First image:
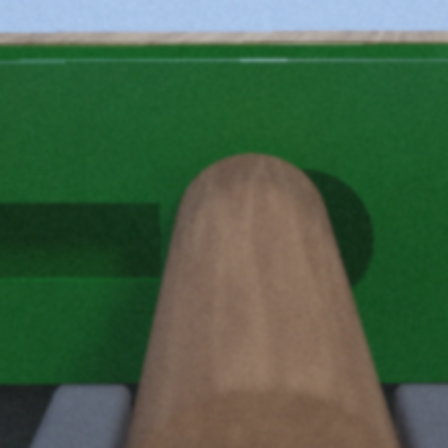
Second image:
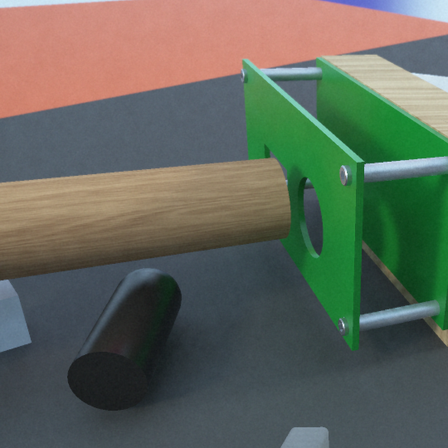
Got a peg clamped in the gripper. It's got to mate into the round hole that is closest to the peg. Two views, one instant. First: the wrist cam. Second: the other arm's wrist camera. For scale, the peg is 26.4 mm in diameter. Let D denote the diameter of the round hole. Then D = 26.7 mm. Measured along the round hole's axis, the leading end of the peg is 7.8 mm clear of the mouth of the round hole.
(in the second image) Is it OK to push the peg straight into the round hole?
No. Move the peg 7.5 mm toward the bottom of the picture and 6.1 mm toward the viewer. Then push it straight in.
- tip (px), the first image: (251, 228)
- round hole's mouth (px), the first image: (300, 241)
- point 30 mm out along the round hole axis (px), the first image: (306, 288)
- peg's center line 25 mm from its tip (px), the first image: (253, 266)
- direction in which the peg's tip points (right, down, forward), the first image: [-0.01, -0.14, 0.99]
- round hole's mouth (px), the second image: (309, 217)
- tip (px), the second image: (278, 198)
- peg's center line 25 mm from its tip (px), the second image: (199, 208)
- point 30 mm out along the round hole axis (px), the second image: (215, 230)
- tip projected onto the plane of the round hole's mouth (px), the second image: (301, 195)
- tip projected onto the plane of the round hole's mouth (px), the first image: (252, 218)

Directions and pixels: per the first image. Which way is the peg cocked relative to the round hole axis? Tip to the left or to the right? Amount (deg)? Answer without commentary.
left, 1.0°

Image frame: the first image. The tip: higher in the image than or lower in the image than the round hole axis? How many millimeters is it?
higher, 4.2 mm

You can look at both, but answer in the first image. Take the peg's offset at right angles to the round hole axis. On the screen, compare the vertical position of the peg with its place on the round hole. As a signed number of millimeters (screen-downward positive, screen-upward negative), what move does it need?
+4.2 mm
